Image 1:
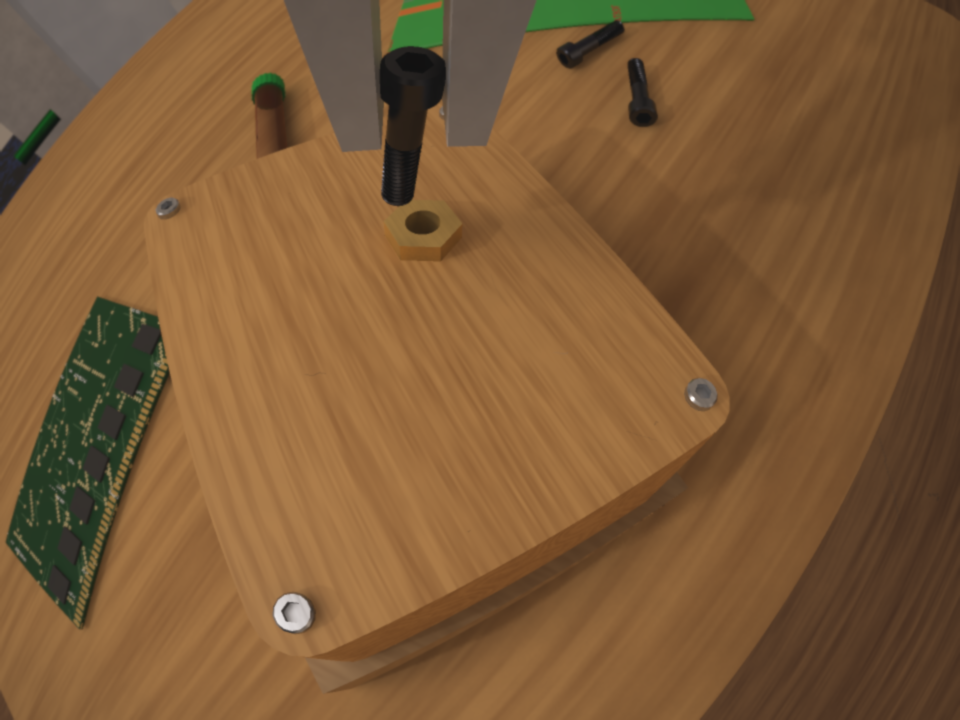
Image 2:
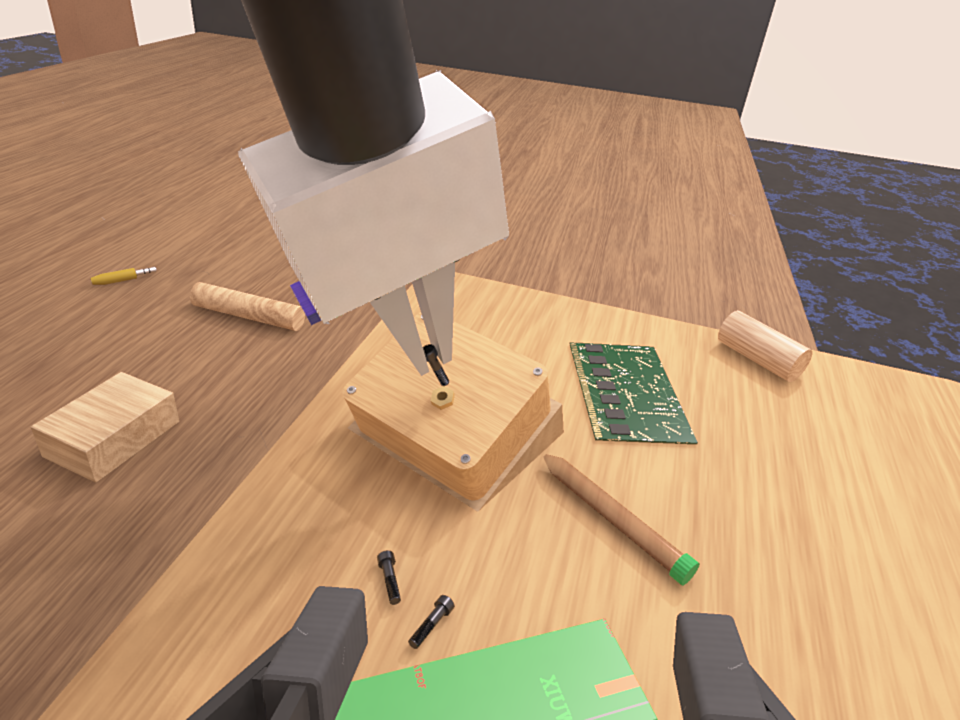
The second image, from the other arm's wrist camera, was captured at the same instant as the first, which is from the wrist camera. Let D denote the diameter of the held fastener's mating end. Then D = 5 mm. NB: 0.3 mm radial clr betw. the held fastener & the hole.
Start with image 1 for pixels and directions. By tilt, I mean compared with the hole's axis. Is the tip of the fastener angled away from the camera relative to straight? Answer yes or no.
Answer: yes
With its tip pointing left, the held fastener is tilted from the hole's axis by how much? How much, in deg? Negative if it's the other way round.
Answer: 7
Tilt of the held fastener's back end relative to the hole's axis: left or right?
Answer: right
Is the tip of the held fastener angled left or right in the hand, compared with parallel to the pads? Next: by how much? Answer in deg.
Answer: left, 7°
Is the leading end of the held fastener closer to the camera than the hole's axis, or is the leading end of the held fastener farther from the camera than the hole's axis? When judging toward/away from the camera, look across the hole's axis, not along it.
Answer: closer
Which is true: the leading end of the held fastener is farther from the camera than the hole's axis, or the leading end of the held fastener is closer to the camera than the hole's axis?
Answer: closer
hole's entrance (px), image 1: [422, 222]
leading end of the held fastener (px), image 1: [397, 194]
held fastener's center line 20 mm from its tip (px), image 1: [410, 89]
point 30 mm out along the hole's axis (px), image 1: [419, 47]
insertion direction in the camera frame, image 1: [-0.06, 0.54, 0.84]
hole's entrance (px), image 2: [442, 395]
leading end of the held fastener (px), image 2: [445, 382]
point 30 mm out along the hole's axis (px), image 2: [430, 357]
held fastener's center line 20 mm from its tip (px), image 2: [430, 355]
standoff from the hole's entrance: 0.69 cm
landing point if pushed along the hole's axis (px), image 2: [447, 391]
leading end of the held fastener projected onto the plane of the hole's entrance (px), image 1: [399, 227]
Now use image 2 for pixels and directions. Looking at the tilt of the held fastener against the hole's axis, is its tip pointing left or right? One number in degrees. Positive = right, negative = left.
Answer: 9
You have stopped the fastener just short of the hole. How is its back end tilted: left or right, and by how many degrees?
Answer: Left, 9°
